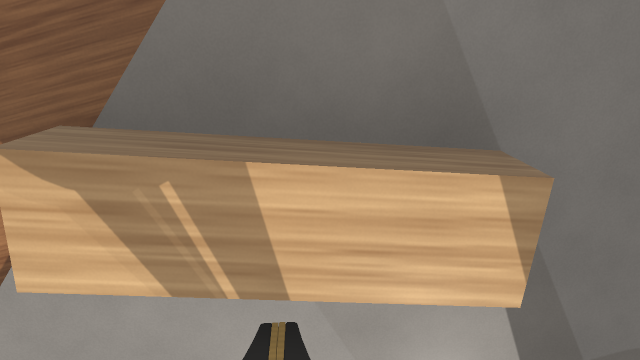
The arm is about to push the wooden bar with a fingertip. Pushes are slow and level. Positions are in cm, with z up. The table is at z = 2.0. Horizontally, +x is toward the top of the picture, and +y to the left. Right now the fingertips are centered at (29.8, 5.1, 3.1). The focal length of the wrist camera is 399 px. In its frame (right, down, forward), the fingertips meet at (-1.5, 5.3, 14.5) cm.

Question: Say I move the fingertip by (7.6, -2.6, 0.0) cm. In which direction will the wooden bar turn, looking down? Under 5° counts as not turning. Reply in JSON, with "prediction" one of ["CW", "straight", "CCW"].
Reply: {"prediction": "CCW"}

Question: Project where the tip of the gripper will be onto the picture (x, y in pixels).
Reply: (355, 116)

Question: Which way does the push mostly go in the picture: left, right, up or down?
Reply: up

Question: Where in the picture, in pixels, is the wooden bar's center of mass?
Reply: (283, 214)
